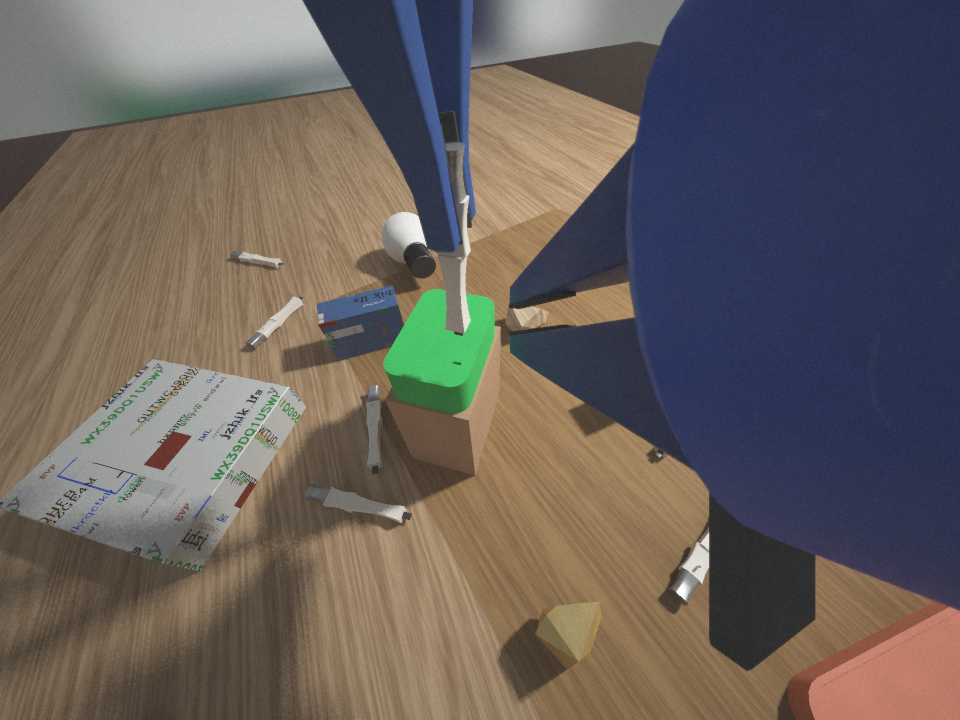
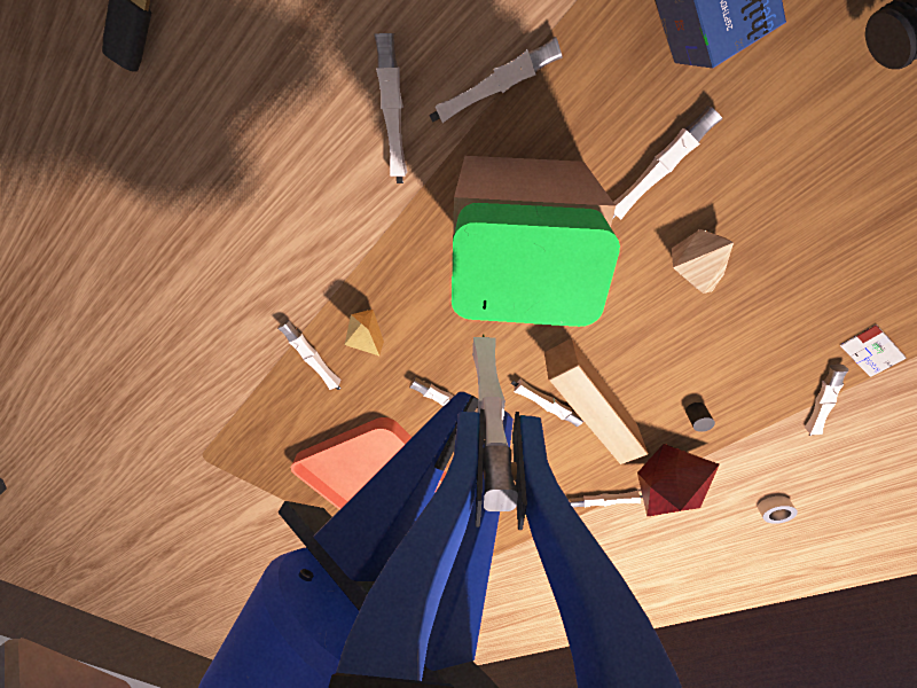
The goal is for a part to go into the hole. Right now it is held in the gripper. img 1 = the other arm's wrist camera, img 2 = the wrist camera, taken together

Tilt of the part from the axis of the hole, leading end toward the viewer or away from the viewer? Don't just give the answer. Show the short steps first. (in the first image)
Leading end at (458, 334)
50 mm back along its center line: (450, 212)
If it were straight, that would be at (444, 219)
The difference has a component of 6.6 px away from the viewer
At about 1.69 px/mm, that's 6.6 / 1.69 = 3.9 mm
Its back end leans asin(3.9 / 50) = 4° that way, so its leading end points toward the viewer
Final answer: toward
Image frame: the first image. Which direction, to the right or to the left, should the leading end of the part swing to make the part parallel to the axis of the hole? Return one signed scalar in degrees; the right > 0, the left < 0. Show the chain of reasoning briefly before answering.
Leading end at (458, 334)
50 mm back along its center line: (450, 212)
If it were straight, that would be at (444, 219)
The difference has a component of 6.4 px to the right
At about 3.34 px/mm, that's 6.4 / 3.34 = 1.9 mm
Its back end leans asin(1.9 / 50) = 2° that way, so its leading end points to the left
Final answer: 2
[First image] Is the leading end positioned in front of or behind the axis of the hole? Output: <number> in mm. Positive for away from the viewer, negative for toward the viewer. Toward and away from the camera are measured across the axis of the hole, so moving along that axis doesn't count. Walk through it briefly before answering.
The first image: leading end at (458, 334), hole at (456, 363)
The second image: leading end at (483, 338), hole at (484, 304)
Let g be the gap along the axis, d the offset away from the first image's camera, and s the offset to the right in the first image
s ≈ 2.4 mm
In the first image it looks 11.5 mm out along the axis: 0.62 g + 0.78 d - 0.01 s = 11.5
In the second image it looks 12.4 mm out along the axis: 0.51 g - 0.32 d + 0.8 s = 12.4
Solving: g = 19.9 mm, d = -1.0 mm
Final answer: -1.0
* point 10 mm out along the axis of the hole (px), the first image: (454, 349)
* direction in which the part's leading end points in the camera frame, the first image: [0.01, 0.69, 0.72]
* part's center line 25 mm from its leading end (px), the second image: (487, 383)
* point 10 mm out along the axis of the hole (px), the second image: (484, 318)
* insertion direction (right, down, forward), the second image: [0.07, -0.59, 0.81]
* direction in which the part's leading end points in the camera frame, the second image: [-0.02, -0.59, 0.80]
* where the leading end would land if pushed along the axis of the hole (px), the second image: (484, 310)
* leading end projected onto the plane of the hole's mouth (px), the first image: (462, 364)
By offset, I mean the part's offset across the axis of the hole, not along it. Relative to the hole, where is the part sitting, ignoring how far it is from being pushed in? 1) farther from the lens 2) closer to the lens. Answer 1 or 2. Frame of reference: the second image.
1
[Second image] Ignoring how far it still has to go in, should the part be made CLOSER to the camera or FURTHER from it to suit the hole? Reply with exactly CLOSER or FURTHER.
CLOSER
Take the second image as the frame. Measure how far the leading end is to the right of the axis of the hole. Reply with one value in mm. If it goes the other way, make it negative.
-0.1
